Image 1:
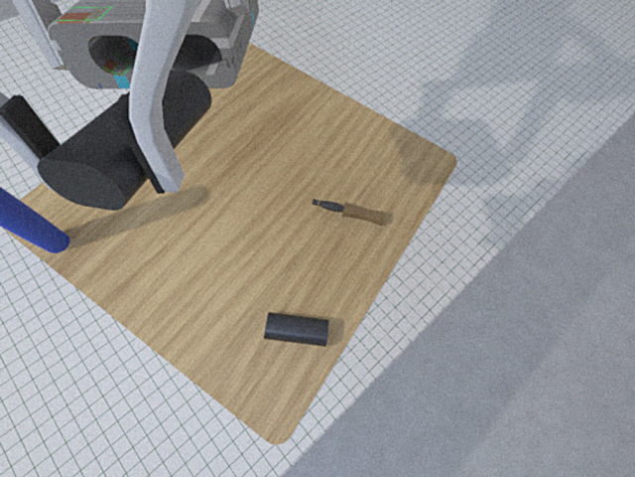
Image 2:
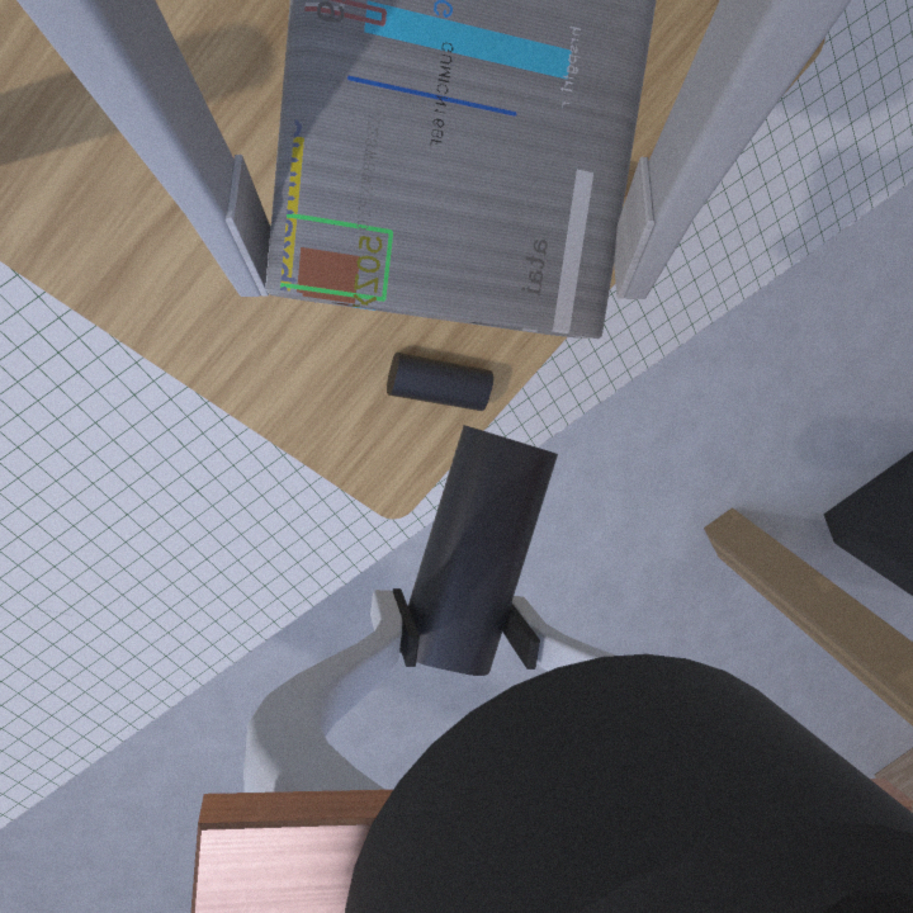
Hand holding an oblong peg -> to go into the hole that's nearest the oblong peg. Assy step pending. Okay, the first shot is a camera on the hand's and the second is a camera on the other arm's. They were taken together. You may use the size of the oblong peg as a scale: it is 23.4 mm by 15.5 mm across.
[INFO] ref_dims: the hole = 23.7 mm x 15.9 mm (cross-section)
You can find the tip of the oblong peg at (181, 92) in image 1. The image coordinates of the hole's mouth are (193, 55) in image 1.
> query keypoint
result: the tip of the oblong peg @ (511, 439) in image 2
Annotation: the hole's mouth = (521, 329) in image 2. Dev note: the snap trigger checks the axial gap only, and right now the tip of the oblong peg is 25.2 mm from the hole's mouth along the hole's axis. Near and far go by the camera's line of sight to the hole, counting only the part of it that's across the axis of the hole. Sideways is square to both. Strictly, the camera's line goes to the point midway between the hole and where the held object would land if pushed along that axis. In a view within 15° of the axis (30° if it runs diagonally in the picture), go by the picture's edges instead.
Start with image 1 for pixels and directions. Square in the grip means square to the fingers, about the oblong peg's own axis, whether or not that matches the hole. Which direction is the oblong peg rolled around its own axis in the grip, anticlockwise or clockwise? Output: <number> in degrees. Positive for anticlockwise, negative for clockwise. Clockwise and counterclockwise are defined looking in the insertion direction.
0
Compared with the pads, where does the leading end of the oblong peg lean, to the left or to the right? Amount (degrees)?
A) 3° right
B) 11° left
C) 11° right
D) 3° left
C
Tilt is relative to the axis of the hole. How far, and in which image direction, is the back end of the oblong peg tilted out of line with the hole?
11° to the left
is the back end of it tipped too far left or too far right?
left
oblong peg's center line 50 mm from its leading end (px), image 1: (91, 177)
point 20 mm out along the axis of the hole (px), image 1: (179, 81)
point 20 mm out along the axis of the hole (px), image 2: (508, 417)
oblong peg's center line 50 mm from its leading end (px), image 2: (447, 642)
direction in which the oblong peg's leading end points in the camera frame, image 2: [0.29, -0.96, -0.04]
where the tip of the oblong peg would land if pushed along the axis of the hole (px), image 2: (526, 330)
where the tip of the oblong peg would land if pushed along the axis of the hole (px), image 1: (198, 59)
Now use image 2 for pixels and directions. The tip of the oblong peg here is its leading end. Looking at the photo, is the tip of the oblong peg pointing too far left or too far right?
It's pointing too far right.
